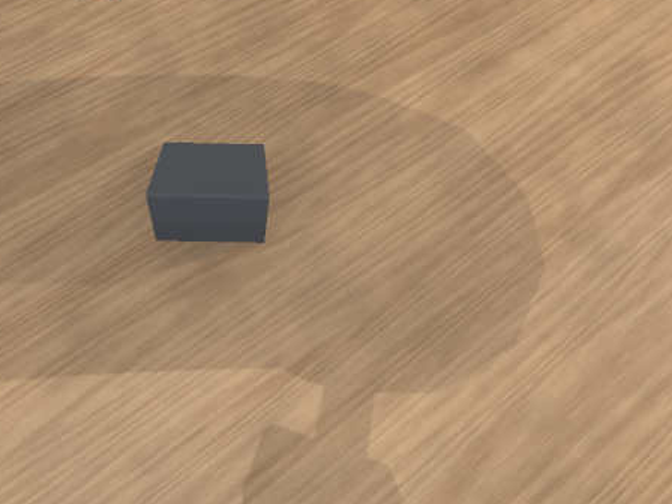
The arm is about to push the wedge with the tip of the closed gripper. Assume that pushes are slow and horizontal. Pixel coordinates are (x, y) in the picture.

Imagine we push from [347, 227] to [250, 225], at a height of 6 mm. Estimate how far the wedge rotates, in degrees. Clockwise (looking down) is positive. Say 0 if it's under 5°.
26
